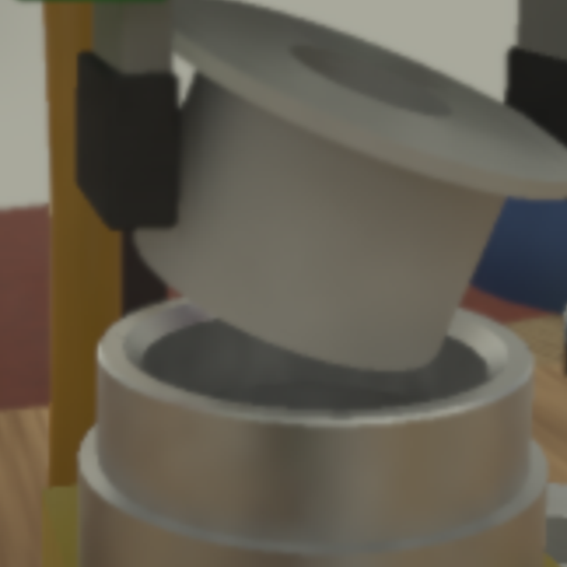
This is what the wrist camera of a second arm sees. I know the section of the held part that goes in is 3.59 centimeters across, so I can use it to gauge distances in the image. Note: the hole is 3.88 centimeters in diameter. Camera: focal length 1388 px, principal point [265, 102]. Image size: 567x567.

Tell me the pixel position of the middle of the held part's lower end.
[287, 283]
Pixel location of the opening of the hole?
[314, 343]
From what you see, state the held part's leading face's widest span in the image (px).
325 px
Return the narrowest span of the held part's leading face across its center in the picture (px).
110 px
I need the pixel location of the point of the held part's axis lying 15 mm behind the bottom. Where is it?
[337, 161]
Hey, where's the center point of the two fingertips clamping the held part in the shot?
[356, 196]
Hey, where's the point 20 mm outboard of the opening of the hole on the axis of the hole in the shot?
[318, 167]
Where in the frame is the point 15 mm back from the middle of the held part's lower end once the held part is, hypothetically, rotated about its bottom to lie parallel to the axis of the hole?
[290, 149]
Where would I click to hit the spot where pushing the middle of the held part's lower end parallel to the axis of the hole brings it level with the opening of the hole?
[286, 345]
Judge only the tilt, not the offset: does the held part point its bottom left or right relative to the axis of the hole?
Left
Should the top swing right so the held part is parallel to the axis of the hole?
No
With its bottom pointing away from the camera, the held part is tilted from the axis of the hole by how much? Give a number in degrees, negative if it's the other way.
5
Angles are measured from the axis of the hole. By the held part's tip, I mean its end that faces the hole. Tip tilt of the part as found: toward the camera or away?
As found, the tip is tilted 5° away from the camera.
